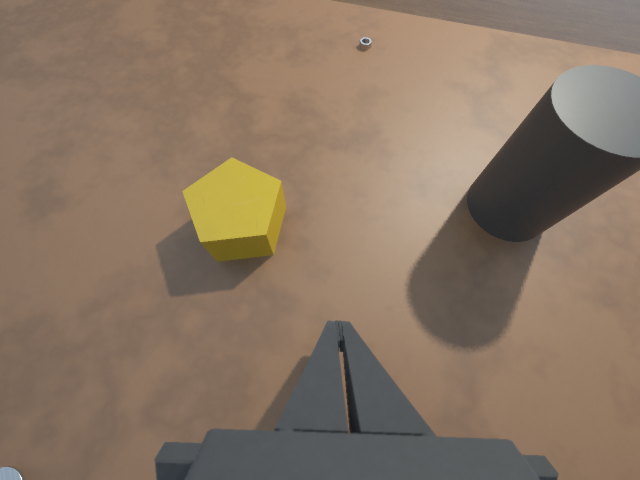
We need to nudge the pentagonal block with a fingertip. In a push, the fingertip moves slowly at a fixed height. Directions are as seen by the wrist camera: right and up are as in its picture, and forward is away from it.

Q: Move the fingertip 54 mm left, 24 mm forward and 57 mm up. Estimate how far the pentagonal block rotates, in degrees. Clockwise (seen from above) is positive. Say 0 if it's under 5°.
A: 0
